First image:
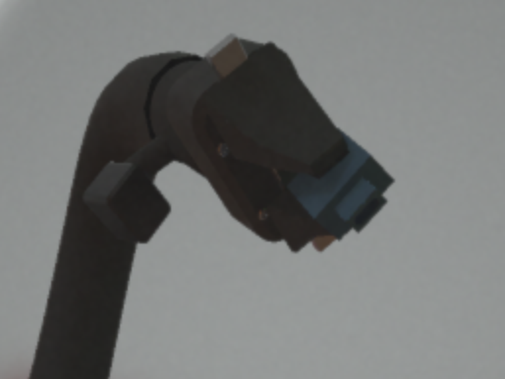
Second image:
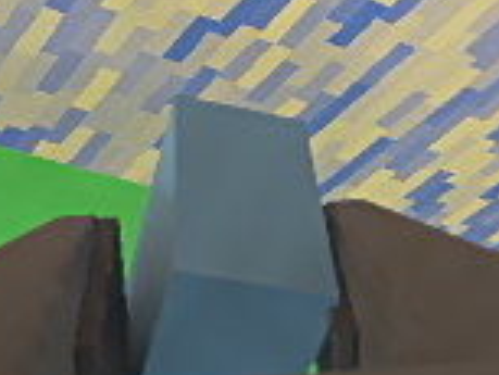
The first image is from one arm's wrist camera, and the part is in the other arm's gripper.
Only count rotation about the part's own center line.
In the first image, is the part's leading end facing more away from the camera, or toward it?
Toward
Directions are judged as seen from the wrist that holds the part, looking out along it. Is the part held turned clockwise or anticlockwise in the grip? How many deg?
Clockwise, 17°
